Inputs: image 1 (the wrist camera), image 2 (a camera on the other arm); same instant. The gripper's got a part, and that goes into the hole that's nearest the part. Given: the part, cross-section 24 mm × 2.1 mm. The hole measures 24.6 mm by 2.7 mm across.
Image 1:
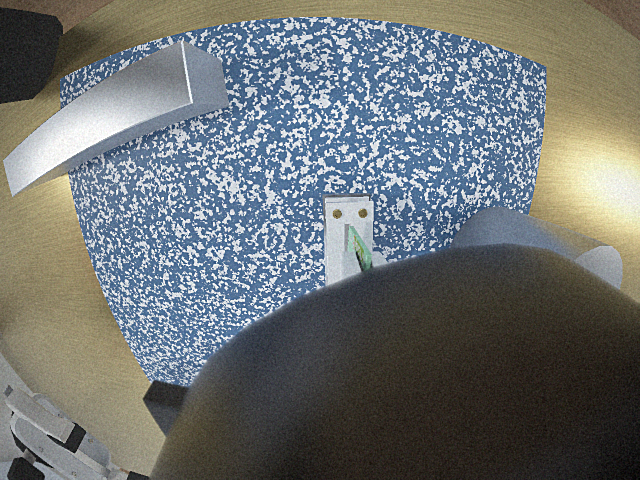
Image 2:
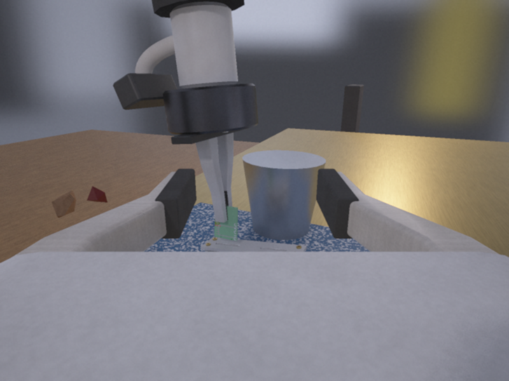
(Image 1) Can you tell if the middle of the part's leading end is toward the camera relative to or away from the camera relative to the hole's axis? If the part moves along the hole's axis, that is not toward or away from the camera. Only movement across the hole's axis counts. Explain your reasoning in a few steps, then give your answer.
Image 1: leading end at [349, 248], hole at [347, 247]
Image 2: leading end at [225, 238], hole at [227, 244]
Let g be the gap along the axis, d the offset away from image 1's camera, and s the offset to the right in image 1
s ≈ 0.8 mm
In image 1 it looks 1.0 mm out along the axis: 0.36 g + 0.93 d - 0.01 s = 1.0
In image 2 it looks 5.8 mm out along the axis: 0.91 g - 0.11 d + 0.39 s = 5.8
Solving: g = 5.9 mm, d = -1.2 mm
So: Toward
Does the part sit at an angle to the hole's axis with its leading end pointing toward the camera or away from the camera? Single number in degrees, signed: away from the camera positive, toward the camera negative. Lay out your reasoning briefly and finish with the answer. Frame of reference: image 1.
Leading end at [349, 248]
10 mm back along its center line: [353, 257]
If it were straight, that would be at [351, 256]
The difference has a component of 2.0 px away from the camera
At about 1.98 px/mm, that's 2.0 / 1.98 = 1.0 mm
Its tail end leans asin(1.0 / 10) = 6° that way, so its leading end points toward the camera
So: -6
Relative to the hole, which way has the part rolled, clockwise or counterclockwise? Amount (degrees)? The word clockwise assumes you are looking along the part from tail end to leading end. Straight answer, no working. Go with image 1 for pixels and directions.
Clockwise, 3 degrees
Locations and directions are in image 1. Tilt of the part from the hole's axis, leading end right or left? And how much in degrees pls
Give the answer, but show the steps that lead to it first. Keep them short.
Leading end at [349, 248]
10 mm back along its center line: [353, 257]
If it were straight, that would be at [351, 256]
The difference has a component of 1.9 px right
At about 2.15 px/mm, that's 1.9 / 2.15 = 0.9 mm
Its tail end leans asin(0.9 / 10) = 5° that way, so its leading end points left
So: Left, 5 degrees
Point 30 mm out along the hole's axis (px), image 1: [354, 272]
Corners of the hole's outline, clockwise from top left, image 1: [344, 224], [350, 224], [349, 268], [345, 268]
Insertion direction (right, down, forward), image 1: [0.00, -0.32, 0.95]
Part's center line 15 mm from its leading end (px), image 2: [226, 223]
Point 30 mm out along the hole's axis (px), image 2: [224, 214]
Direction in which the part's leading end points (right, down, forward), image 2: [-0.03, 0.98, 0.20]
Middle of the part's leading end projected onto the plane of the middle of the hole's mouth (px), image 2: [226, 244]
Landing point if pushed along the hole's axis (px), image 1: [348, 244]
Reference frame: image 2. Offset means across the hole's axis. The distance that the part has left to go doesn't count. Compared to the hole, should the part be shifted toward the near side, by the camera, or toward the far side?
Toward the near side, 1.1 mm.
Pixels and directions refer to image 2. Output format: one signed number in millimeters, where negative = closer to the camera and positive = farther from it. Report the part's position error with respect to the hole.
1.1
